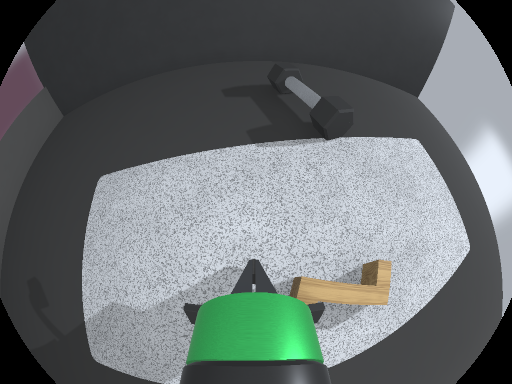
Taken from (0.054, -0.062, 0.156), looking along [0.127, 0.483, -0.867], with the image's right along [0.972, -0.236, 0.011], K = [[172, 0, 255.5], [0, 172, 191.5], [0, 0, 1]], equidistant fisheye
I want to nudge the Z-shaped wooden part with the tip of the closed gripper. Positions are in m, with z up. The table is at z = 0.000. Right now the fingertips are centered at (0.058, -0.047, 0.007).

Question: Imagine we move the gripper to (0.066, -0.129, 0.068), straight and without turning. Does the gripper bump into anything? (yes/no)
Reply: no
